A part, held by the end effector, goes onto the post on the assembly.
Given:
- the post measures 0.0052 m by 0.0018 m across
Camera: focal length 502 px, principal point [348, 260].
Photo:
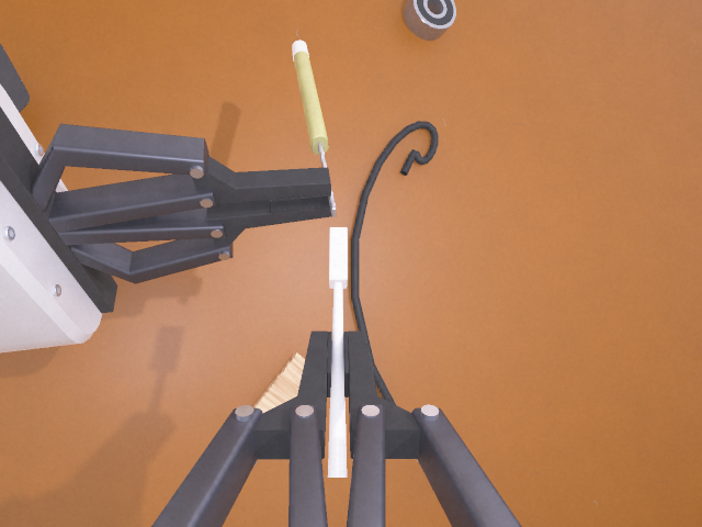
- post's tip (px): [334, 213]
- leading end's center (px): [338, 232]
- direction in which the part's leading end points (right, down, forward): [0.00, -0.92, 0.38]
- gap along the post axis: 12 mm
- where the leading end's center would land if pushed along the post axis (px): [333, 209]

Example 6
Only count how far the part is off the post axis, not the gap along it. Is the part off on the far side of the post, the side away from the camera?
No

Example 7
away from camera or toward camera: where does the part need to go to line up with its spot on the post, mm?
away from camera, 2 mm

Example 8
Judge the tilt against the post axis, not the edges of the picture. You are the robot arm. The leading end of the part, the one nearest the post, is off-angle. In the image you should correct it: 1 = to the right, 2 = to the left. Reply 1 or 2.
2

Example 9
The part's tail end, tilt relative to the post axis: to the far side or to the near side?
far side

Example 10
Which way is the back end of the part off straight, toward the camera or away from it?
Away from the camera, by 14°.

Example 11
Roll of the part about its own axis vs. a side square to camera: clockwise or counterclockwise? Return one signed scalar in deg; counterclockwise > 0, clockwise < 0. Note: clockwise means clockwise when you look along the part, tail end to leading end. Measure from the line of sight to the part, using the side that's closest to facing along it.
0
